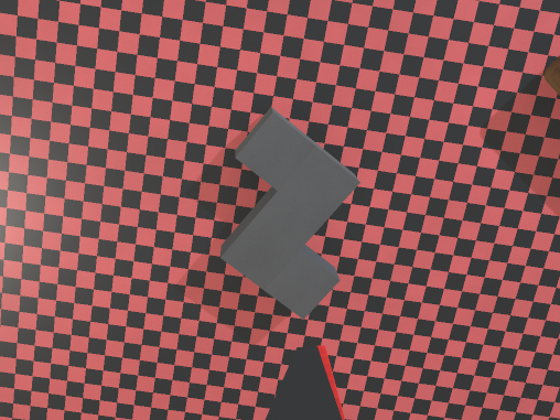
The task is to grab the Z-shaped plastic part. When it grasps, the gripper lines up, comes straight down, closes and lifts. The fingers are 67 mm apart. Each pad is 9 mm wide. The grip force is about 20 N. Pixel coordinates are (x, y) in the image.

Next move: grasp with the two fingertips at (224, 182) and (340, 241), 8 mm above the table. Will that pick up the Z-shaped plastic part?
Yes.
